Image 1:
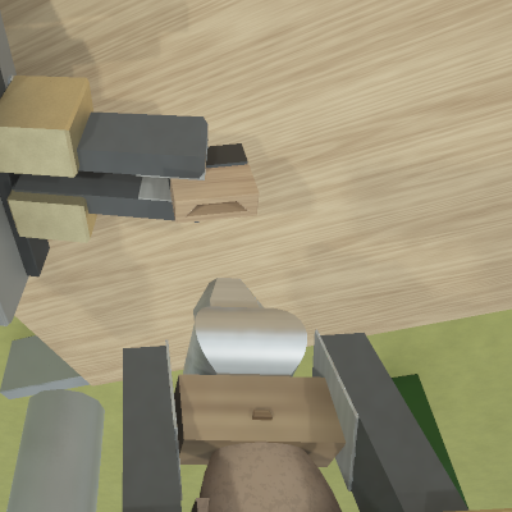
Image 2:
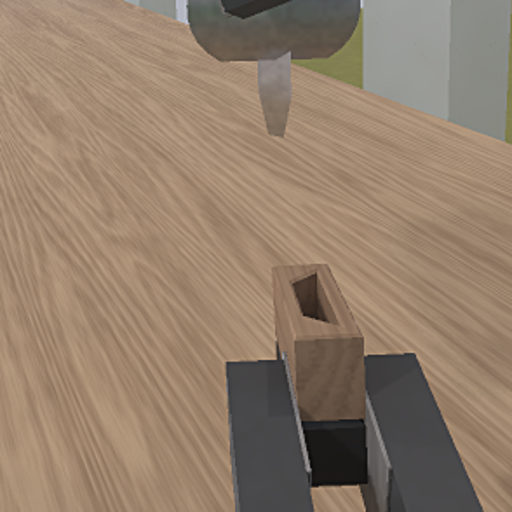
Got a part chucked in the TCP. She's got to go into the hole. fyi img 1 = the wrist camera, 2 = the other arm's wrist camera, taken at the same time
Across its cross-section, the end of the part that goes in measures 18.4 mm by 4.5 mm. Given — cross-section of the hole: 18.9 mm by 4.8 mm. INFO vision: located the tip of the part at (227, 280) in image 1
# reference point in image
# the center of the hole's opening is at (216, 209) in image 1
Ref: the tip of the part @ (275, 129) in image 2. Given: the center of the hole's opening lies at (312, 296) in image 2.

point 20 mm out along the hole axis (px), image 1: (231, 264)
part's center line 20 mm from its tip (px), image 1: (241, 357)
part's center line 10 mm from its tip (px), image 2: (273, 63)
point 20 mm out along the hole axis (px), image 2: (307, 174)
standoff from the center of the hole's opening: 28 mm
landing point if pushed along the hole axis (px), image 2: (284, 306)
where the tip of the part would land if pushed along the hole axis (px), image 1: (207, 199)

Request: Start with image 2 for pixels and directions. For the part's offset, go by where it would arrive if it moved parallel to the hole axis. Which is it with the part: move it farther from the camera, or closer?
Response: Move it farther from the camera, 3 mm.

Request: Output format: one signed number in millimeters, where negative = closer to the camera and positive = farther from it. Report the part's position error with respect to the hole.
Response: -3

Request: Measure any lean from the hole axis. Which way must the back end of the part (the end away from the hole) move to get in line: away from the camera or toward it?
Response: Away from the camera

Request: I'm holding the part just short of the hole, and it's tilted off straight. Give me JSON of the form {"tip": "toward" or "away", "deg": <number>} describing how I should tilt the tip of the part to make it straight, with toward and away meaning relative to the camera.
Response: {"tip": "toward", "deg": 2.9}

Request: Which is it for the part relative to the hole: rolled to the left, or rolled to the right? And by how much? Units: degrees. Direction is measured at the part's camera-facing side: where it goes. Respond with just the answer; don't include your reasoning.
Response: 7.3° left

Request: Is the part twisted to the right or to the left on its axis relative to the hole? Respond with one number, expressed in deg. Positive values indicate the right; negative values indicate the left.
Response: -7.3

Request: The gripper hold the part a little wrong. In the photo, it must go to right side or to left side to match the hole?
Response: Right side

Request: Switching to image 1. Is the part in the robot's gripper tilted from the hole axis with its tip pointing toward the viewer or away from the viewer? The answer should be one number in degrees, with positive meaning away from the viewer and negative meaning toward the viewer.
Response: -0.1
